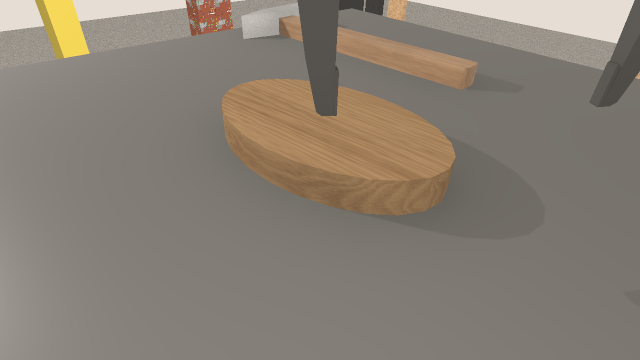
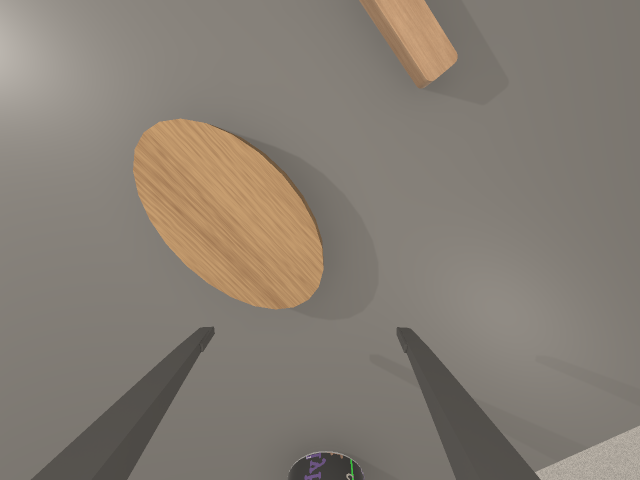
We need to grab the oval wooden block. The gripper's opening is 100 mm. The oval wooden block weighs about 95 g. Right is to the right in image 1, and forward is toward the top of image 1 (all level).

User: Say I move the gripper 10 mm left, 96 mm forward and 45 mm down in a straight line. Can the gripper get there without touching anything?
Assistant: No.
